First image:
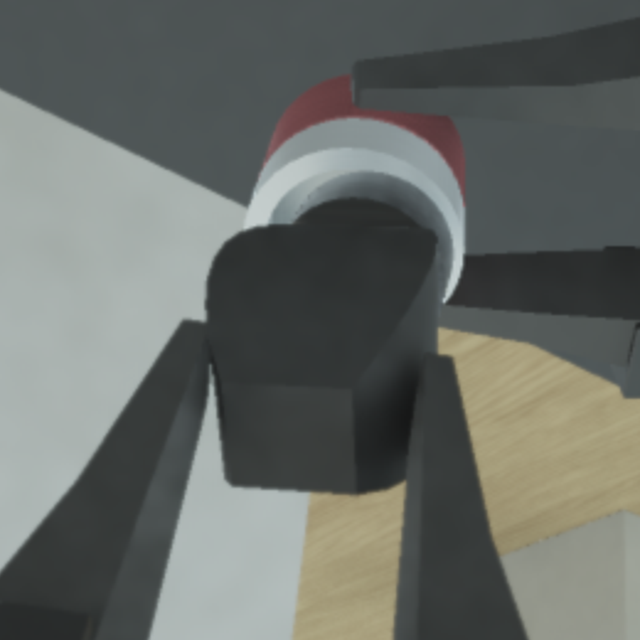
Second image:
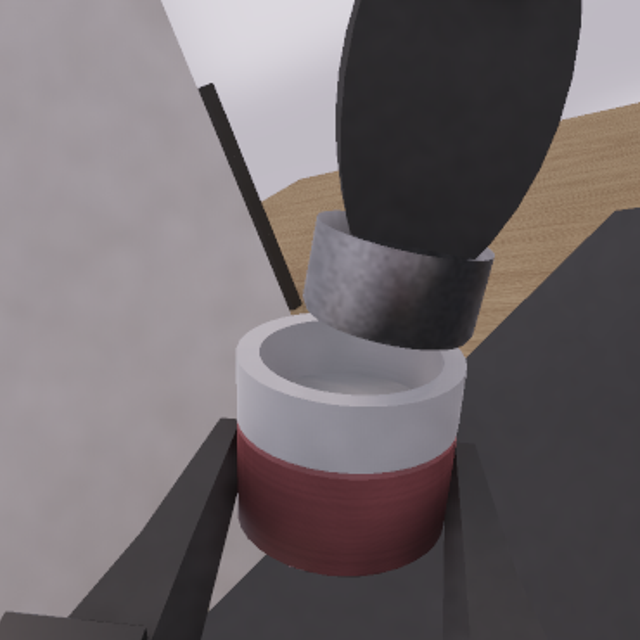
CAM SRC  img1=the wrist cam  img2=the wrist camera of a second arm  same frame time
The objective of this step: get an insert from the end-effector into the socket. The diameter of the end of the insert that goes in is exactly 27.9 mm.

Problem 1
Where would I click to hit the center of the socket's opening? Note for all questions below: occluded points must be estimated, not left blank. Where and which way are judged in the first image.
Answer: (352,250)
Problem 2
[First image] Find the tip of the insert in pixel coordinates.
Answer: (372,248)
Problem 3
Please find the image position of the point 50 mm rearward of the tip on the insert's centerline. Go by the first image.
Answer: (310,392)
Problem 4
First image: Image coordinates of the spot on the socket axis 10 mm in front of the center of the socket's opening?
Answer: (347,280)
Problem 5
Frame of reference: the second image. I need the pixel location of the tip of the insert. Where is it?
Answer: (387,320)
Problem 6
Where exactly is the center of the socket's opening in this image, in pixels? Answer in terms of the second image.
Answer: (352,353)
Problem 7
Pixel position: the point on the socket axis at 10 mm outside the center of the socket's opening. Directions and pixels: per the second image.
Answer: (356,297)
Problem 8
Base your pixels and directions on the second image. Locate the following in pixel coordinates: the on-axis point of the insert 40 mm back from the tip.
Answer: (449,47)
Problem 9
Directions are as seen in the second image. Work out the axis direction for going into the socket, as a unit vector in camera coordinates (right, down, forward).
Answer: [-0.07, 0.86, 0.51]
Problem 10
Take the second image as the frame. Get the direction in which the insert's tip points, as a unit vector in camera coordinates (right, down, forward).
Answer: [-0.20, 0.88, 0.42]
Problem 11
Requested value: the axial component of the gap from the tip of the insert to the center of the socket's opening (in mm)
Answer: 8.0 mm
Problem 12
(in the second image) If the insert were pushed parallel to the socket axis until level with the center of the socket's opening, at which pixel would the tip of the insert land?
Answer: (382,365)
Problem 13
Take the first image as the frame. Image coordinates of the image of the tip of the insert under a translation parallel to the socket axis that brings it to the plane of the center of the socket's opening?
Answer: (375,225)
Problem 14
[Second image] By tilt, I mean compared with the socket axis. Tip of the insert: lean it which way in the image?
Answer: Right
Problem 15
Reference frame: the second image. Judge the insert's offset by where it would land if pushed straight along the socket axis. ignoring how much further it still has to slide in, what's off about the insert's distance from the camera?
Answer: it's too close
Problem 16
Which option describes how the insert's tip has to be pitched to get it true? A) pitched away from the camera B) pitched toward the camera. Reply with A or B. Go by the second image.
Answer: A
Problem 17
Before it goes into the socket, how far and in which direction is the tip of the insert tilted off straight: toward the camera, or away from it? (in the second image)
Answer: 6° toward the camera
